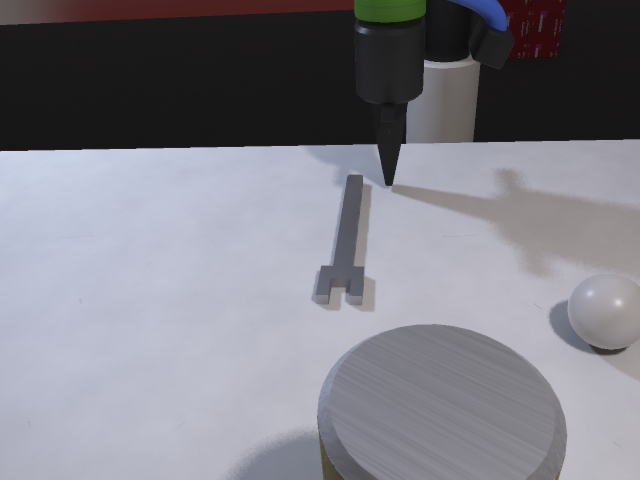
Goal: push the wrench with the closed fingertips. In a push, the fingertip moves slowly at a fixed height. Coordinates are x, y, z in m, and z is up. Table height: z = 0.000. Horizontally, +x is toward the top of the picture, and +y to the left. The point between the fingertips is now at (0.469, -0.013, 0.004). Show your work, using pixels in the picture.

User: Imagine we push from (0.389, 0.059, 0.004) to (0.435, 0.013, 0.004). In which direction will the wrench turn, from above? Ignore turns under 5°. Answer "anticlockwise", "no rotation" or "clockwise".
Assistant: Center of mass: (347, 235)
Path: (303, 240) to (360, 204)
Looking along the push, its line passes 0.022 m left of the center of mass.
Pushing on the left turns it clockwise.
Answer: clockwise
